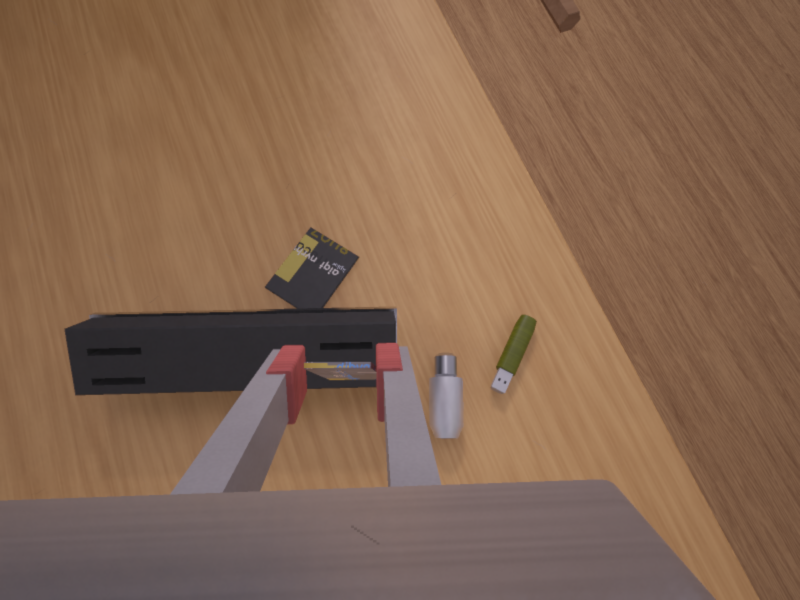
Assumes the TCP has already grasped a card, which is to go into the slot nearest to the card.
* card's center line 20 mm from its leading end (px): x=345, y=370
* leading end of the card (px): x=358, y=377
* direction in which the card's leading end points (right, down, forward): [0.16, 0.27, 0.95]
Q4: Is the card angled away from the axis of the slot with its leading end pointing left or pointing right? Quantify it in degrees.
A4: 15° right
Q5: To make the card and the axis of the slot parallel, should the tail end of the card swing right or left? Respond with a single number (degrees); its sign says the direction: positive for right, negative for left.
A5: 15
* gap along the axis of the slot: 38.3 mm
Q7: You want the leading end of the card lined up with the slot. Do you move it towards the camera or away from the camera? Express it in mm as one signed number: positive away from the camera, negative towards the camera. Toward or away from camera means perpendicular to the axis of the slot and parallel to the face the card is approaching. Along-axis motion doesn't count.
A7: -0.7
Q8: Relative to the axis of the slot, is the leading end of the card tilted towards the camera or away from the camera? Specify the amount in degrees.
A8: 26° away
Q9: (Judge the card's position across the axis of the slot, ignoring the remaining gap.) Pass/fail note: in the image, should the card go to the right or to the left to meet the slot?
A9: To the left
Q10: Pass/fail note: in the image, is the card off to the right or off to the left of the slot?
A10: Off to the right
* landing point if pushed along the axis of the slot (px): x=360, y=349
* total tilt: 30°
